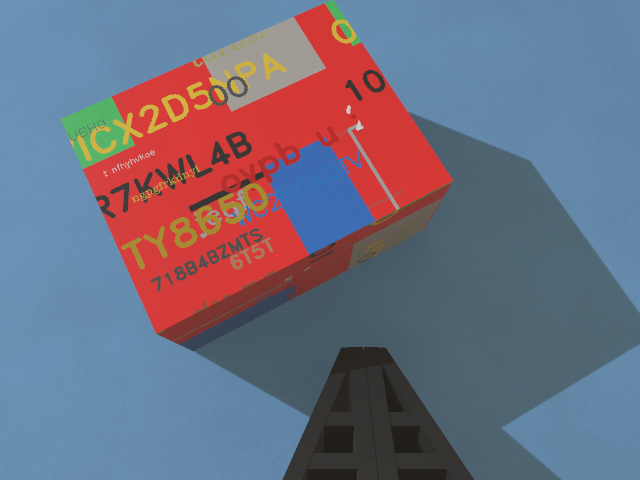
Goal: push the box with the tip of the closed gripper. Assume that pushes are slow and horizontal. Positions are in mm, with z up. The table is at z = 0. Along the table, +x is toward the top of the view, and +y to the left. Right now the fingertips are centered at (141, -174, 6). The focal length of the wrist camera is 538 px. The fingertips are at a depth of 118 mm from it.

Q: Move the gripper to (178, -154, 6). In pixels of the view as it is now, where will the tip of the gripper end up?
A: (277, 214)

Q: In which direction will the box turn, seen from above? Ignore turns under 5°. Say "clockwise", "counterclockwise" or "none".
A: none
